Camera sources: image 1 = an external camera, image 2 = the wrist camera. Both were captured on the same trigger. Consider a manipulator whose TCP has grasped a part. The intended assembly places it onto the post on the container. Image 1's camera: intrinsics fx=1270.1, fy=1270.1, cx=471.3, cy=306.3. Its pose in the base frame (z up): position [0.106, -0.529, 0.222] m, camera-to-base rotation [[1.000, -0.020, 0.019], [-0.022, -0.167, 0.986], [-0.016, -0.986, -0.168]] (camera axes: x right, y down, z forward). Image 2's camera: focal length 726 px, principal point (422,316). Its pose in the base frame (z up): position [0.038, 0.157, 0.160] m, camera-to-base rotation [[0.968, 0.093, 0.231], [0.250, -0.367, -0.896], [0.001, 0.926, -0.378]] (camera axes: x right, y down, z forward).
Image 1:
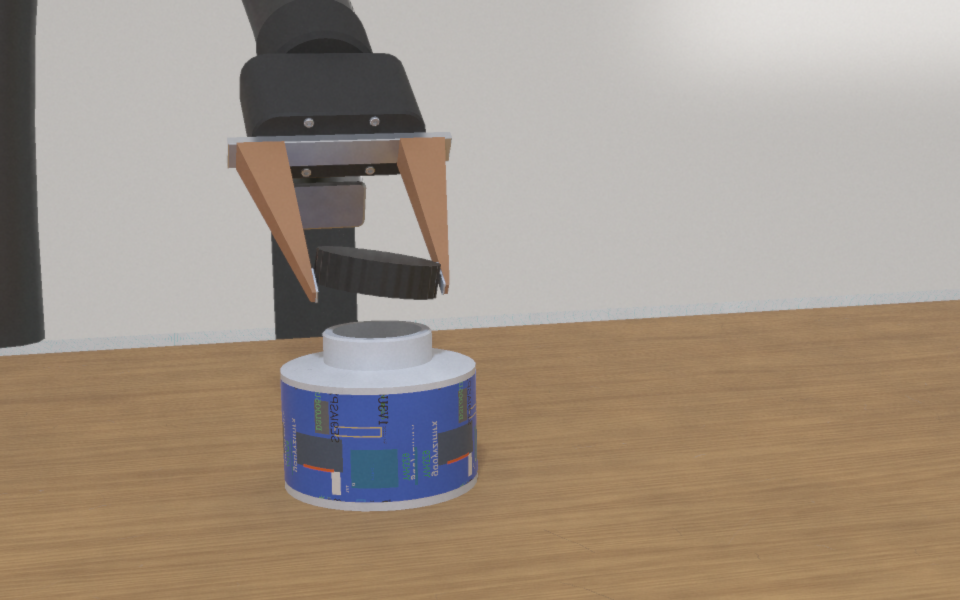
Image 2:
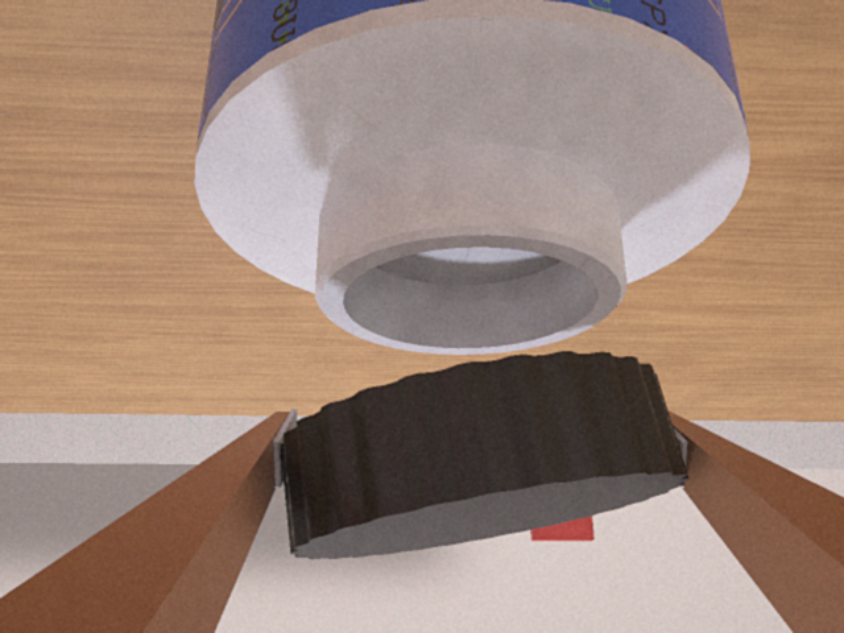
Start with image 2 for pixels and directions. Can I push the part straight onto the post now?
Not yet. Tilt the part's back end 10° to the left, pivoting on its leading end. Then guide it straight on.
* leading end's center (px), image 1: (374,288)
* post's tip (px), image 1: (377,329)
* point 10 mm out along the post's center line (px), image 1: (376,308)
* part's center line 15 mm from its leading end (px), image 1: (379,256)
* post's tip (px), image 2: (469,306)
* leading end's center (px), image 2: (468,420)
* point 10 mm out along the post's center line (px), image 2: (470,363)
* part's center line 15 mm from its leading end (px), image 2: (488,519)
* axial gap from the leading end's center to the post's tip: 19.2 mm
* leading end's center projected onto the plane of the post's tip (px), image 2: (465,305)
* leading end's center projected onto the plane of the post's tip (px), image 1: (375,329)

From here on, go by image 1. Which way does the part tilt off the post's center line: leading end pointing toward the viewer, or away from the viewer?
toward

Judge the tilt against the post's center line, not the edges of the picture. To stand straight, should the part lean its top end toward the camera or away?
toward
